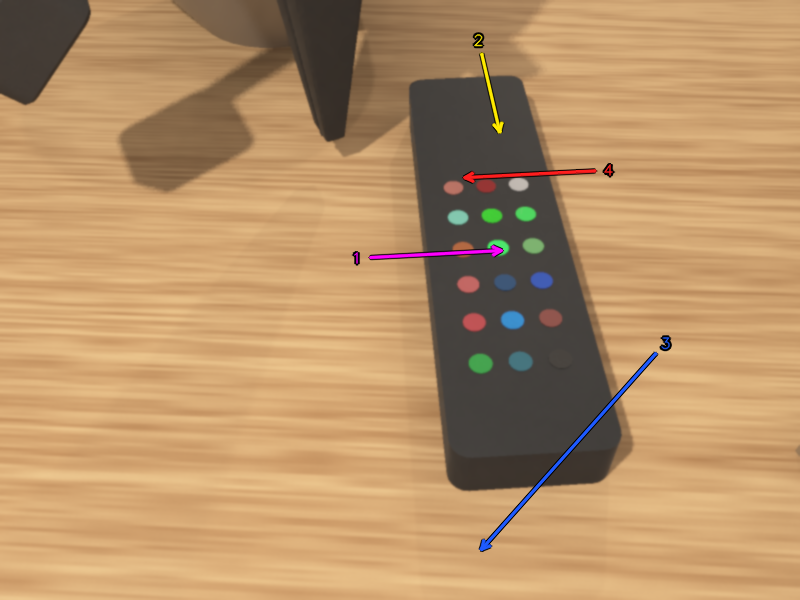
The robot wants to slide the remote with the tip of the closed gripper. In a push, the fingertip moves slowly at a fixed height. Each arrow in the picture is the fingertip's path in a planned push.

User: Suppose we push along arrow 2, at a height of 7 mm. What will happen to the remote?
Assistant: It slides along with almost no turn.

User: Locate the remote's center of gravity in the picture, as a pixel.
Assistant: [491, 243]
